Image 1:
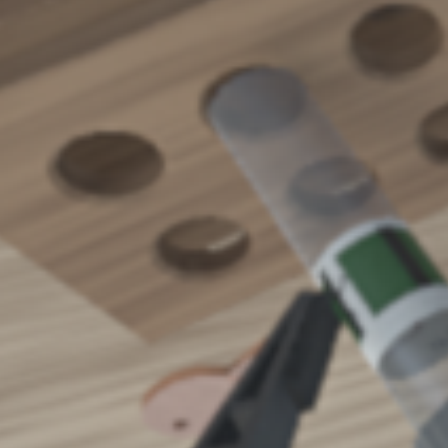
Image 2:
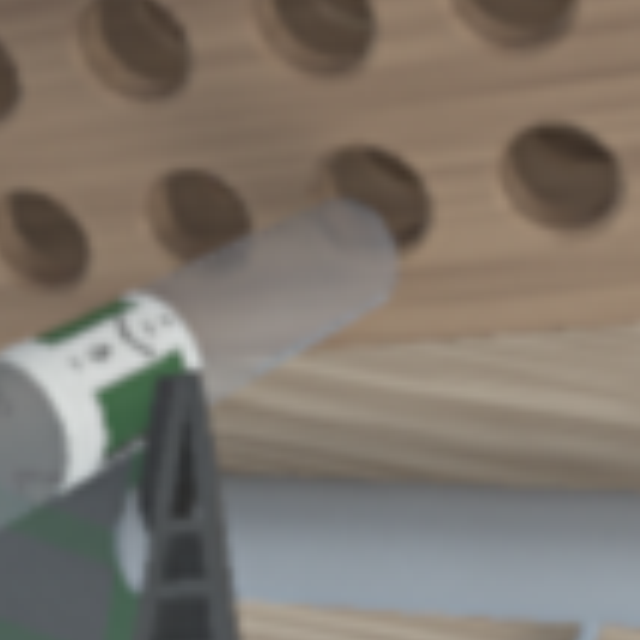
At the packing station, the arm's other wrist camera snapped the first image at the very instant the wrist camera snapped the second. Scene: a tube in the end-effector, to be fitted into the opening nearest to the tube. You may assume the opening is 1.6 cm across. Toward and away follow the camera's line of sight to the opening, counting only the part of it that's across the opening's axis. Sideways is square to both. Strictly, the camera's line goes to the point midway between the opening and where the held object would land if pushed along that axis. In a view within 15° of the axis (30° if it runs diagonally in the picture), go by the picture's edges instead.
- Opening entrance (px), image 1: (257, 105)
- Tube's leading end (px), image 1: (254, 98)
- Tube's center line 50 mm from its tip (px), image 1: (401, 308)
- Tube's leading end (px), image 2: (355, 251)
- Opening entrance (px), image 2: (369, 204)
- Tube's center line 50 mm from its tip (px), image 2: (71, 400)
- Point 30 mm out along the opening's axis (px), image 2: (290, 330)
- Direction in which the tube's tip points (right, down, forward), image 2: [0.51, -0.27, 0.82]
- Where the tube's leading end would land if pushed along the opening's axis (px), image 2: (364, 235)
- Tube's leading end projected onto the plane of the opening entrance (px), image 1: (253, 82)
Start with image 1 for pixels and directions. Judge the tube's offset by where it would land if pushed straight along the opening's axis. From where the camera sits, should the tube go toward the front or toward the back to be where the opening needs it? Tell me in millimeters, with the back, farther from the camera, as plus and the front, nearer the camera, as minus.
+5.1 mm
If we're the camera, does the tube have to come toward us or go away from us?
away from us
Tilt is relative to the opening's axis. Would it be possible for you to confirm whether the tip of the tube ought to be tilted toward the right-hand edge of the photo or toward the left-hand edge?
It ought to be tilted toward the right-hand edge.
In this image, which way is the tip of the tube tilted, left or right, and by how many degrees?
Left, 20 degrees
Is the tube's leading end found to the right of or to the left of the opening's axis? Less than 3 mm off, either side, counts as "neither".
neither
